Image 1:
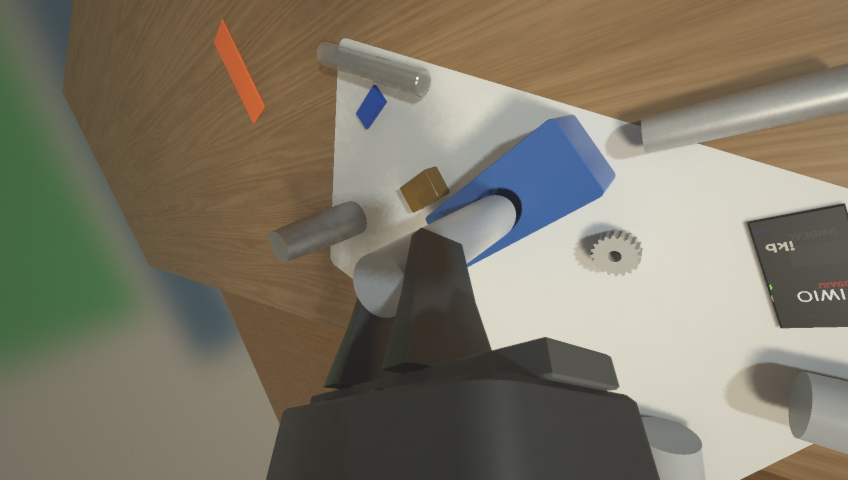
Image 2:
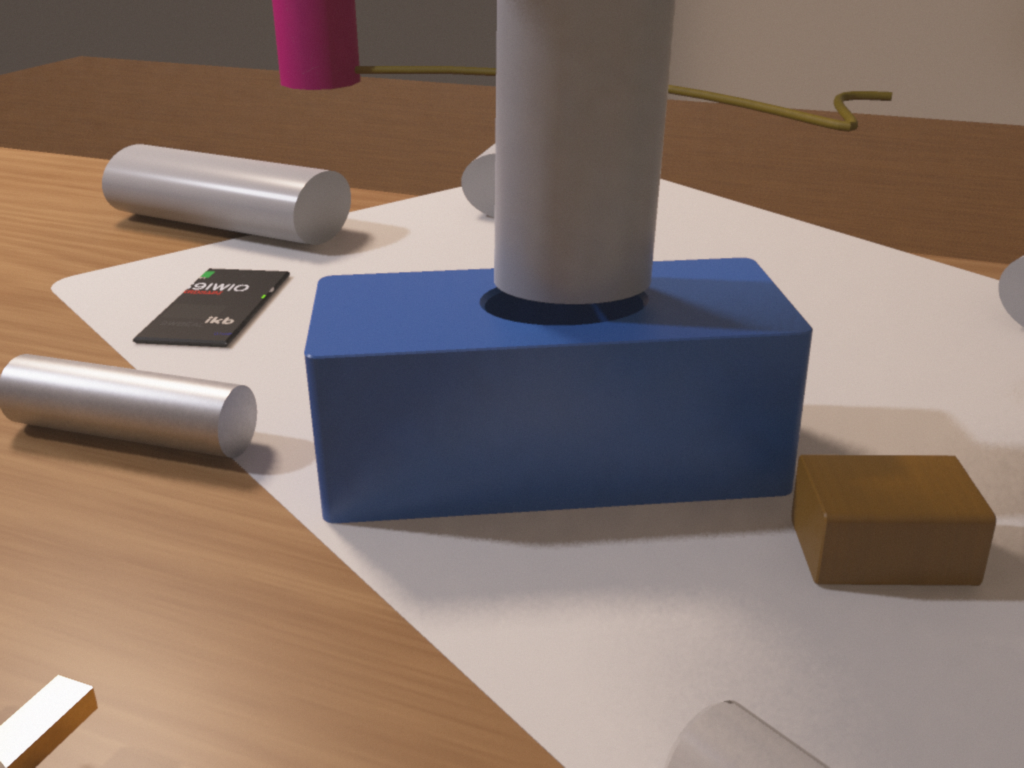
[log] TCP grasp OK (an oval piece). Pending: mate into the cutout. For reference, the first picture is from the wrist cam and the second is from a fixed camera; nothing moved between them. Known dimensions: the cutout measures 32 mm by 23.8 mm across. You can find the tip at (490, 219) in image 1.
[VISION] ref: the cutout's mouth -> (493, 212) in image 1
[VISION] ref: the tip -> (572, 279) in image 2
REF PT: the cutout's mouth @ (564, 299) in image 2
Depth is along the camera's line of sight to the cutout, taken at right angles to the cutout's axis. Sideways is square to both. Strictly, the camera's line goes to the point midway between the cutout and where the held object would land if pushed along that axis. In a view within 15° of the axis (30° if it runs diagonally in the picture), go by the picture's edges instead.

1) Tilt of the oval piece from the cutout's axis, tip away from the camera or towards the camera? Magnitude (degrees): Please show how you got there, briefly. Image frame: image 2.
If it were straight, the oval piece would be seen about 69° from end-on
It's seen about 67° from end-on
Its rear end leans 69 - 67 = 2° towards the camera, so its tip points away from the camera
So: 2° away
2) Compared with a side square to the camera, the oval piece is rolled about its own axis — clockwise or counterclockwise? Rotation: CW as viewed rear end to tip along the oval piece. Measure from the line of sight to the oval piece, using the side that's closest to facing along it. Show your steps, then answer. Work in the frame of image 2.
Across its tip, its midline runs from (494, 282) to (649, 277)
Square to the camera, that would run from (494, 276) to (651, 283)
So it's rolled about 11° counterclockwise
So: Counterclockwise
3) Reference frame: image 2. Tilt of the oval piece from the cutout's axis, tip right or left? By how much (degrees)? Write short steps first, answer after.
Tip at (572, 279)
50 mm back along its center line: (585, 19)
If it were straight, that would be at (576, 18)
The difference has a component of 8.9 px right
At about 5.61 px/mm, that's 8.9 / 5.61 = 1.6 mm
Its rear end leans asin(1.6 / 50) = 2° that way, so its tip points left
So: 2° left
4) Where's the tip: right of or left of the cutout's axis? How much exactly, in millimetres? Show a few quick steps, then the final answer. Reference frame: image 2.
Tip at (572, 279), cutout at (564, 299)
Gap along the axis ≈ 3.4 mm
Pushed straight in, it lands at (572, 295)
Its miss has a component of 8.2 px right
Scale that way ≈ 4.98 px/mm
Offset = 8.2 / 4.98 = 1.6 mm
So: 1.6 mm right
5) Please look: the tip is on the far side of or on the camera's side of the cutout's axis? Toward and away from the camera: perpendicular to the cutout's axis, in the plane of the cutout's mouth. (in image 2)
Far side
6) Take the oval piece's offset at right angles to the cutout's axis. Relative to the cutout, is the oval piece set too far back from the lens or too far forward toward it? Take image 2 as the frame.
Too far back from the lens, 2.1 mm.
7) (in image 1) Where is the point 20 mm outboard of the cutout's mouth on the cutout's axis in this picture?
(476, 224)
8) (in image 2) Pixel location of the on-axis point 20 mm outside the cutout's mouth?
(565, 202)
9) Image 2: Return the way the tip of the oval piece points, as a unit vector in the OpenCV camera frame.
[-0.02, 0.88, 0.48]
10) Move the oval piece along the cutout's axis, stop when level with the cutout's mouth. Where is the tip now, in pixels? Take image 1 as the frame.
(492, 217)
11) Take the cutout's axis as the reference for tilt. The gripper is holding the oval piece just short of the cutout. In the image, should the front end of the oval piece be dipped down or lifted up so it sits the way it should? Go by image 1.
up
